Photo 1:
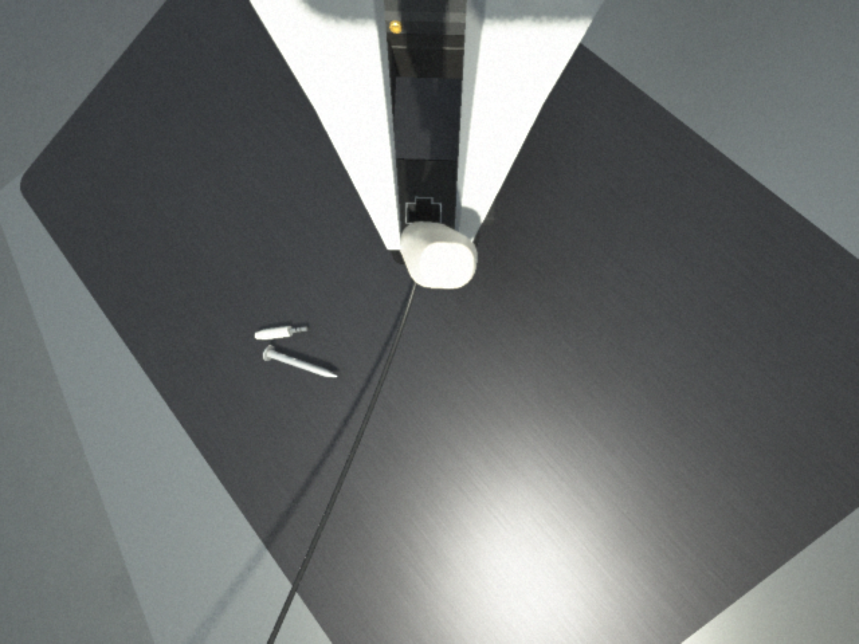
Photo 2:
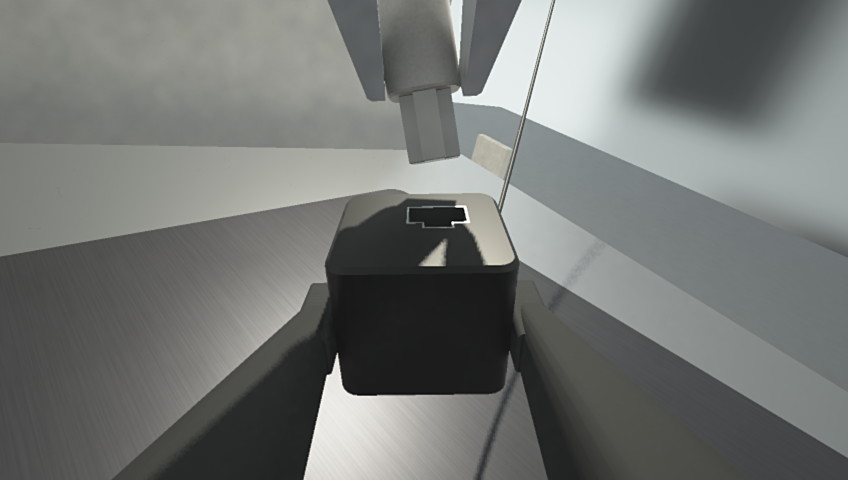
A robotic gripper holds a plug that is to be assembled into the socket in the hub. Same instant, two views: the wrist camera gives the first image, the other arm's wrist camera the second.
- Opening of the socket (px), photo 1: (423, 213)
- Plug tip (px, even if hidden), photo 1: (421, 238)
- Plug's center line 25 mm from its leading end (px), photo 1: (431, 248)
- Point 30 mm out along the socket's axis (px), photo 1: (421, 178)
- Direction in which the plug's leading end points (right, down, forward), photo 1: [-0.12, -0.30, 0.94]
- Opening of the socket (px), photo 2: (437, 214)
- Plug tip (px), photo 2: (435, 160)
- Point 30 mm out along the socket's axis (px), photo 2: (438, 65)
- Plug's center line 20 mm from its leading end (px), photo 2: (421, 71)
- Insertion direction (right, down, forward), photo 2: [0.02, 0.88, 0.48]
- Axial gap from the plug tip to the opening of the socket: 8.1 mm
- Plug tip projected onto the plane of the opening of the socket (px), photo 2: (435, 193)
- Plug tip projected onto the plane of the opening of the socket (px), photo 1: (422, 244)
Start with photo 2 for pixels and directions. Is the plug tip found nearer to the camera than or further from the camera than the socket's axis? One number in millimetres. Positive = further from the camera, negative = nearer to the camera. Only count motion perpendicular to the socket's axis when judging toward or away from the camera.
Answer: 11.7
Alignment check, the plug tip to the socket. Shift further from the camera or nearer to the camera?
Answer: Nearer
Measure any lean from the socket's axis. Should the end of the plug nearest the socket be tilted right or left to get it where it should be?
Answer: left
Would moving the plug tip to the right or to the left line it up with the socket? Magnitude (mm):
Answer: 0.5 mm right
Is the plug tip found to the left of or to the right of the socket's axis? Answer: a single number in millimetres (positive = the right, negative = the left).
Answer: -0.5
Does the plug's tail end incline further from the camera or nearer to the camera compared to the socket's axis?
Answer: Further
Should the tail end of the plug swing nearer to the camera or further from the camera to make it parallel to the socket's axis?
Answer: Nearer
